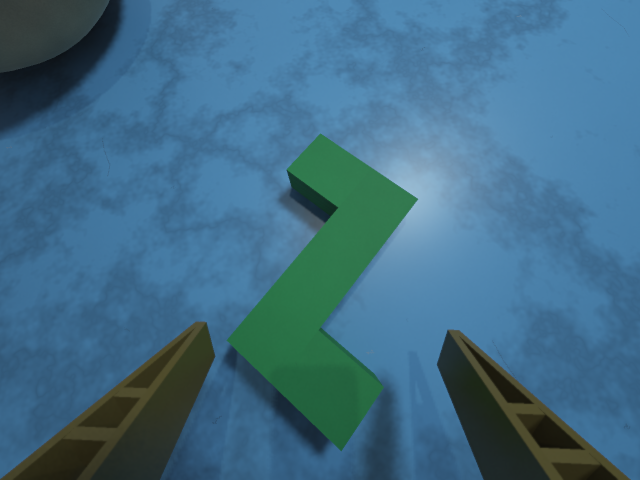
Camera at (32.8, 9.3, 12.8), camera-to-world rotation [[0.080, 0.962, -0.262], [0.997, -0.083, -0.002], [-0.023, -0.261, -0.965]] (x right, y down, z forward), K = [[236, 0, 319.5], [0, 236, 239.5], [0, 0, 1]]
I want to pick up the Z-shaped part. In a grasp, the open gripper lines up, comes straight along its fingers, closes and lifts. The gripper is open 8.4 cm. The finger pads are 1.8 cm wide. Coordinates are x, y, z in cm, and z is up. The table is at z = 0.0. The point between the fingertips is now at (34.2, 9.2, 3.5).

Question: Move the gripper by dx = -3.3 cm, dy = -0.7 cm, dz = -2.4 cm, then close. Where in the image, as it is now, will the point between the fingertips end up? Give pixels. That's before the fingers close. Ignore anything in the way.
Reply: (305, 265)

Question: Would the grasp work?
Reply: Yes

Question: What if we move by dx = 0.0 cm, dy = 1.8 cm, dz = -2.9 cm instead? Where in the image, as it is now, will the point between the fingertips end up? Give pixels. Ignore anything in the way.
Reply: (362, 331)
